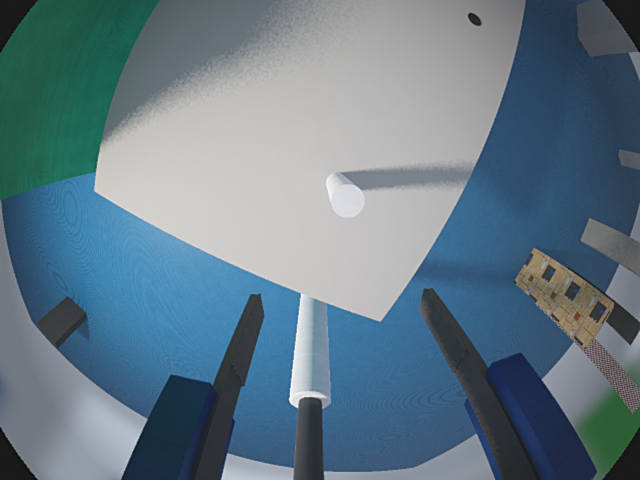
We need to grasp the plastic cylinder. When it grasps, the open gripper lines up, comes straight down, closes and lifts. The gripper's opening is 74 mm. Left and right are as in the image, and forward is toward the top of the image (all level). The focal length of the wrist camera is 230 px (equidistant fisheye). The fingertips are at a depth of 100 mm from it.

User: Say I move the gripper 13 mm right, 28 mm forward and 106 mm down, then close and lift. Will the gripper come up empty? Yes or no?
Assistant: No

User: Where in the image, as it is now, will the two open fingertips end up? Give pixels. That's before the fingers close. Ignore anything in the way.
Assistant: (303, 199) and (390, 198)
